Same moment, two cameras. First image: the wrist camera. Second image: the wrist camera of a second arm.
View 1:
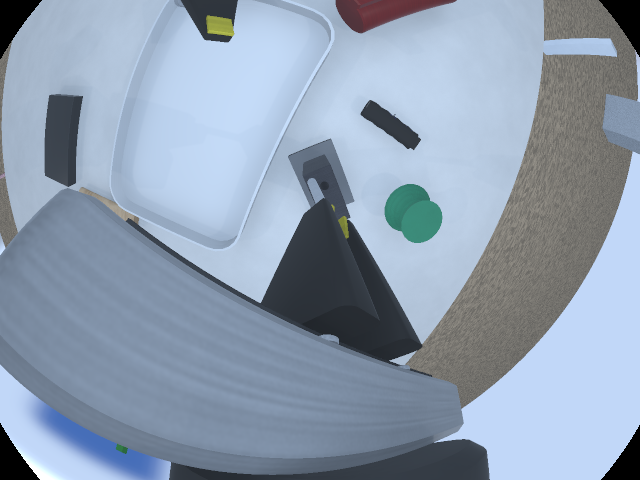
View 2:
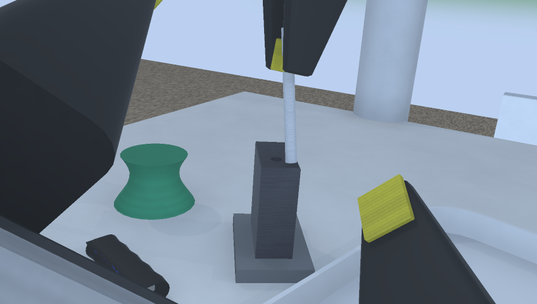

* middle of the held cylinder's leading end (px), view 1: (311, 182)
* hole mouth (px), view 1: (324, 185)
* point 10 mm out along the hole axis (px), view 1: (325, 190)
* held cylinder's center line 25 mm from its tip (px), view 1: (319, 199)
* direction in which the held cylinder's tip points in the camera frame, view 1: [-0.21, -0.61, 0.77]
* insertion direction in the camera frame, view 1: [-0.06, -0.49, 0.87]
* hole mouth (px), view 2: (276, 159)
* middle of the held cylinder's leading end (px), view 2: (291, 162)
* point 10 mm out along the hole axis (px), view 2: (277, 141)
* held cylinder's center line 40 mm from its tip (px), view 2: (288, 83)
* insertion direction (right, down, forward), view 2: [-0.07, 0.94, 0.32]
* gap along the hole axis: 0.8 mm
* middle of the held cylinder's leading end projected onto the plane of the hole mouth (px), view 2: (291, 163)
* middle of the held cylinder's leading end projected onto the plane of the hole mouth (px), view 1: (311, 181)

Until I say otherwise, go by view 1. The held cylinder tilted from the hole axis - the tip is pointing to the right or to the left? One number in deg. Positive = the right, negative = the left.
-7

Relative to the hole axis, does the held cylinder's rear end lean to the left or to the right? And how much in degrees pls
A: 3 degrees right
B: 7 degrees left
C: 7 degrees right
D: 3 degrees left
C

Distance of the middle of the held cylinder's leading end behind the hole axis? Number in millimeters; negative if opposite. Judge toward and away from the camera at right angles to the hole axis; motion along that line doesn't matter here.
-4.5

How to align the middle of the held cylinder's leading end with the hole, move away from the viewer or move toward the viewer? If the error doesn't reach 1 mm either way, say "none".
away

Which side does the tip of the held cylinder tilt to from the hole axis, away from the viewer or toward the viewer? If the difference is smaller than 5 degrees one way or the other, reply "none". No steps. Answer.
toward

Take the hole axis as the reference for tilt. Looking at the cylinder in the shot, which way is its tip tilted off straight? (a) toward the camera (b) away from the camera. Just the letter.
a

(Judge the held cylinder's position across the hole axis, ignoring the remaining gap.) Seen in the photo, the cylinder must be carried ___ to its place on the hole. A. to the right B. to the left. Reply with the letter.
A

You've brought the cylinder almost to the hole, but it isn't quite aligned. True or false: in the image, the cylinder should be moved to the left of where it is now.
False

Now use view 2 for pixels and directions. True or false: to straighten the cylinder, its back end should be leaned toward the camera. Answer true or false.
true

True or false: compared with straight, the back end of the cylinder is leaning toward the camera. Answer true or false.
false
